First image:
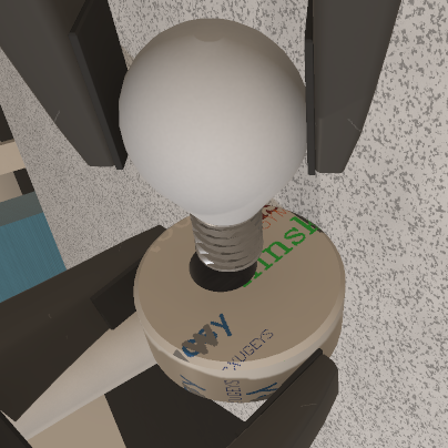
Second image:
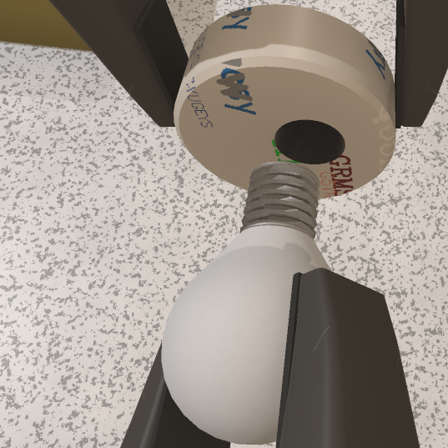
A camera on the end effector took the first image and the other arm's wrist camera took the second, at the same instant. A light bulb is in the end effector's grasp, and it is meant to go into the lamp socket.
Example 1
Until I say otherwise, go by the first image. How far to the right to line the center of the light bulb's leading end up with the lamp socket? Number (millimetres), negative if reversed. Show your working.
Leading end at (229, 247), lamp socket at (223, 264)
Gap along the axis ≈ 11.6 mm
Pushed straight in, it lands at (233, 276)
Its miss has a component of 8.8 px to the right
Scale that way ≈ 3.82 px/mm
Offset = 8.8 / 3.82 = 2.3 mm
Final answer: -2.3
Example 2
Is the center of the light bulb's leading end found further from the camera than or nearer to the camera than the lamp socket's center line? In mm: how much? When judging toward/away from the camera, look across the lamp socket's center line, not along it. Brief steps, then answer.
The first image: leading end at (229, 247), lamp socket at (223, 264)
The second image: leading end at (285, 179), lamp socket at (310, 143)
Let g be the gap along the axis, d the offset away from the first image's camera, and s the offset to the right in the first image
s ≈ 2.3 mm
In the first image it looks 4.0 mm out along the axis: 0.64 g + 0.77 d - 0.01 s = 4.0
In the second image it looks -4.9 mm across the axis (right is positive): 0.91 d - 0.42 s = -4.9
Solving: g = 11.5 mm, d = -4.3 mm
Final answer: Nearer, 4.3 mm
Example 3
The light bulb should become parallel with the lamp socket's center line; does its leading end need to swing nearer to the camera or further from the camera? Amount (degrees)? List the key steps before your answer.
Leading end at (229, 247)
50 mm back along its center line: (212, 70)
If it were straight, that would be at (205, 72)
The difference has a component of 1.3 px further from the camera
At about 3.18 px/mm, that's 1.3 / 3.18 = 0.4 mm
Its rear end leans asin(0.4 / 50) = 0° that way
Final answer: 0 degrees
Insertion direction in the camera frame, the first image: [-0.04, 0.61, 0.79]
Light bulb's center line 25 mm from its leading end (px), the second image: (272, 276)
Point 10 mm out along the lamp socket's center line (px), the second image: (306, 175)
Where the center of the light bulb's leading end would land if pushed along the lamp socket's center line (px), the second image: (290, 141)
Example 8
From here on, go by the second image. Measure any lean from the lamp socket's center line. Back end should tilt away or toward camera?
toward
